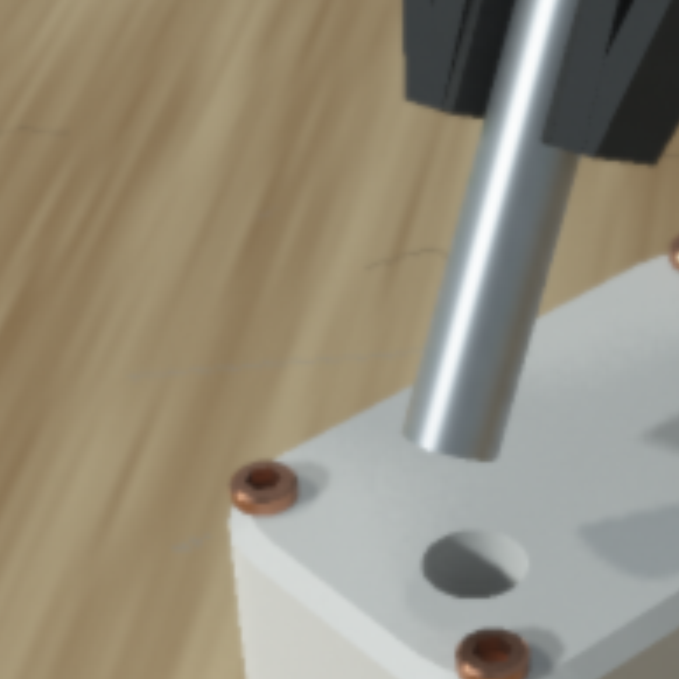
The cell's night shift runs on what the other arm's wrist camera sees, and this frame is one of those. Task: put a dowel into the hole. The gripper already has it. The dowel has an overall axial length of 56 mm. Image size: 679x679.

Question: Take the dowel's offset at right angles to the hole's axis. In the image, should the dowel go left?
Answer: No
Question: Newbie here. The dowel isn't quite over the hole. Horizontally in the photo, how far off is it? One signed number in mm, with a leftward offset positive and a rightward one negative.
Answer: +1.8 mm
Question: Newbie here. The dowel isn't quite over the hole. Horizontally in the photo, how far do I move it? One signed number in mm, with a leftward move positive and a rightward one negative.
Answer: -1.8 mm
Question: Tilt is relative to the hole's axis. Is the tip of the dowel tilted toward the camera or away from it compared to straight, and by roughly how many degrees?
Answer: Toward the camera, 25.3°
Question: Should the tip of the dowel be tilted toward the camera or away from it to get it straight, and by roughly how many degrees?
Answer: Away from the camera, 25.3°
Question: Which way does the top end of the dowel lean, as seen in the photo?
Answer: Right
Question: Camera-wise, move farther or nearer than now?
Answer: Nearer
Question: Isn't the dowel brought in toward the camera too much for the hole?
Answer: No
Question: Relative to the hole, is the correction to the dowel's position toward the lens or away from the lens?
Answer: Toward the lens
